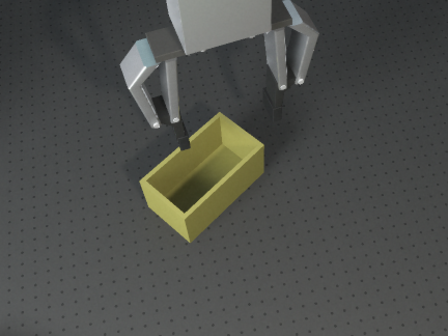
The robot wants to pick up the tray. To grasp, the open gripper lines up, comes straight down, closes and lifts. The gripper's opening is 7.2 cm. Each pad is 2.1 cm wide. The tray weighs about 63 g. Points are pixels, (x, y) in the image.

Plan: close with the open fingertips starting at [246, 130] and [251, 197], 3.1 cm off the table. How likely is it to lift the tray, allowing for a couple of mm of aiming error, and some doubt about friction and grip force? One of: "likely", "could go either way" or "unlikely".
unlikely
